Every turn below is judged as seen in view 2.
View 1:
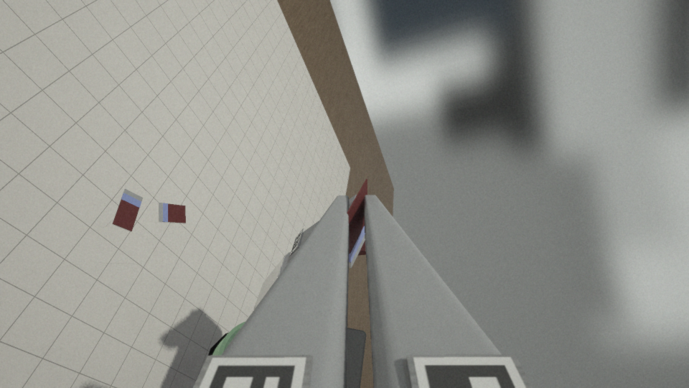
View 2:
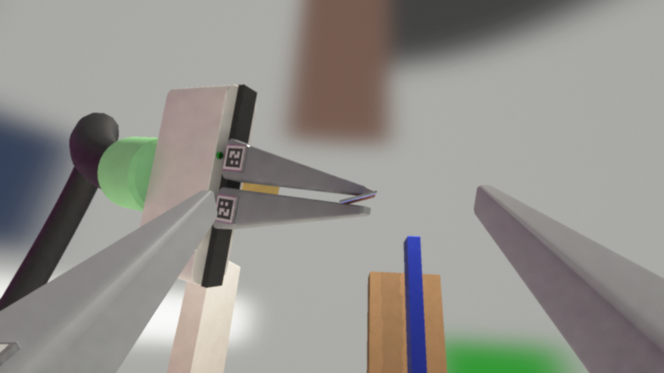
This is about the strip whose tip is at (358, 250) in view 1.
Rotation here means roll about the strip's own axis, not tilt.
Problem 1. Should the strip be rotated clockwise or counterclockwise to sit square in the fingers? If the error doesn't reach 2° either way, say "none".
clockwise
